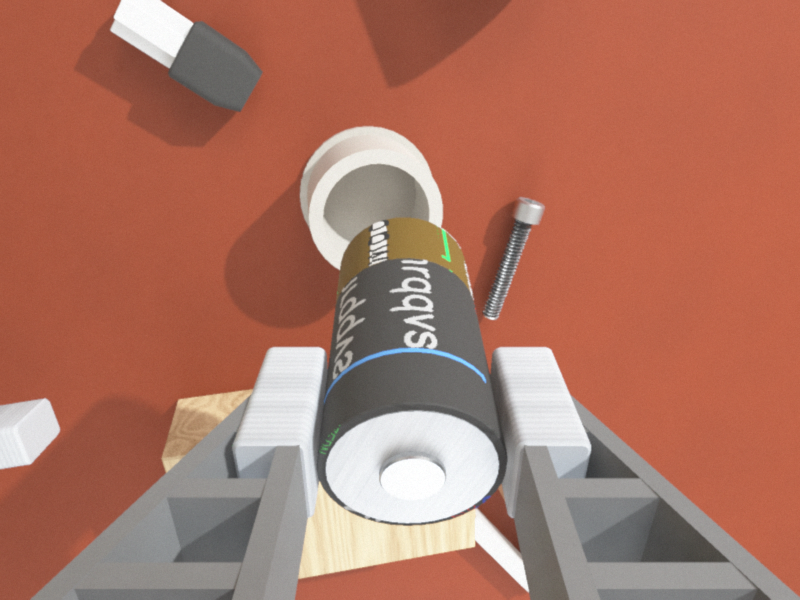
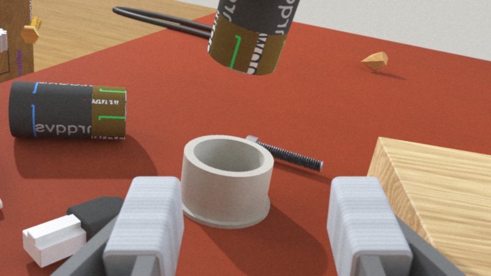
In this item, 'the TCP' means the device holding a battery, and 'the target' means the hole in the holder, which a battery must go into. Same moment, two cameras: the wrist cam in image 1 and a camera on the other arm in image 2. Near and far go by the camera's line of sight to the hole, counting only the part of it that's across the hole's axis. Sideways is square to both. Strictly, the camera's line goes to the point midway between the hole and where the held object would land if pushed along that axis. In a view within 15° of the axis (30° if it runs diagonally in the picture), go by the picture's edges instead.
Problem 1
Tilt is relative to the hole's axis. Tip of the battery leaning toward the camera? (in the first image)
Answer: Yes
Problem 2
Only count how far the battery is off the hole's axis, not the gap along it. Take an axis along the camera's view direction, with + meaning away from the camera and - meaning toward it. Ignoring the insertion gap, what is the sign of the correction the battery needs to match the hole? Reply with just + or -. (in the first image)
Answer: +
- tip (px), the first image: (402, 272)
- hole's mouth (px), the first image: (377, 217)
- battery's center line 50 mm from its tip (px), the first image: (412, 472)
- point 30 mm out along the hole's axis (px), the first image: (395, 259)
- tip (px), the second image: (241, 57)
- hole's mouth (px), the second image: (229, 154)
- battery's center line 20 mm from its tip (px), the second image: (257, 5)
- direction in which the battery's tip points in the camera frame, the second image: [-0.28, 0.80, 0.54]
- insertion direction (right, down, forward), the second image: [-0.15, 0.90, 0.40]
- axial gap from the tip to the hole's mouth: 3.9 cm
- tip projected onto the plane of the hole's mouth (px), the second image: (227, 153)
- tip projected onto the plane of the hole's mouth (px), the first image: (377, 214)
